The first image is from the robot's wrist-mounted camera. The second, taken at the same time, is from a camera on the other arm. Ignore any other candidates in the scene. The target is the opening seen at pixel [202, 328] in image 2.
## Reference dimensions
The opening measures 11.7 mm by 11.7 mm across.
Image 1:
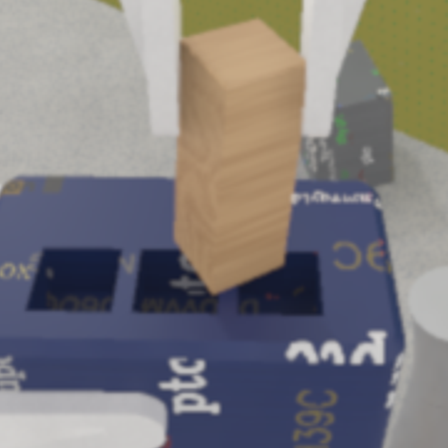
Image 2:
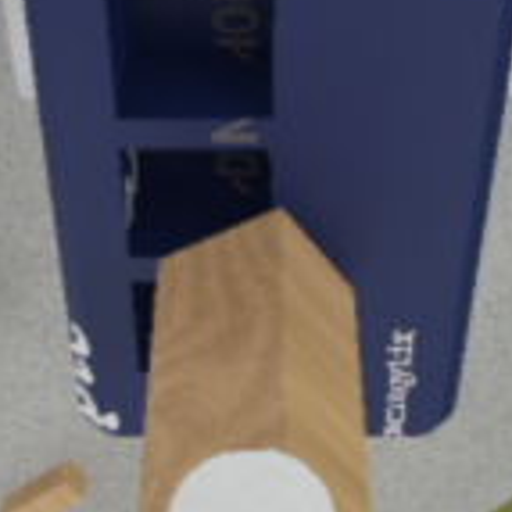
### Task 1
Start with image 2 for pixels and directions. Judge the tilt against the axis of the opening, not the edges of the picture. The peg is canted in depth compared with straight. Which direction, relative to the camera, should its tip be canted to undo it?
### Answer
Away from the camera
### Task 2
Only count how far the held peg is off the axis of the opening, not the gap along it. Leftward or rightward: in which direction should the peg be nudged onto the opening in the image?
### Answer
Leftward
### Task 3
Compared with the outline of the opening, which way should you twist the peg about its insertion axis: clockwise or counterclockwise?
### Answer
Twist it clockwise.
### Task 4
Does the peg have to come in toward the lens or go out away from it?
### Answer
out
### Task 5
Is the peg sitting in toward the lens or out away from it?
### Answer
in
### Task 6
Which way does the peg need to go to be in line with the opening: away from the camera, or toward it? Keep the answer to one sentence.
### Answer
It needs to go away from the camera.
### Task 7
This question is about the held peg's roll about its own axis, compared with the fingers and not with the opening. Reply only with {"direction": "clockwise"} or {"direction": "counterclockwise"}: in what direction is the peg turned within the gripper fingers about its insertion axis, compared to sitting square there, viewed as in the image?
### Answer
{"direction": "counterclockwise"}
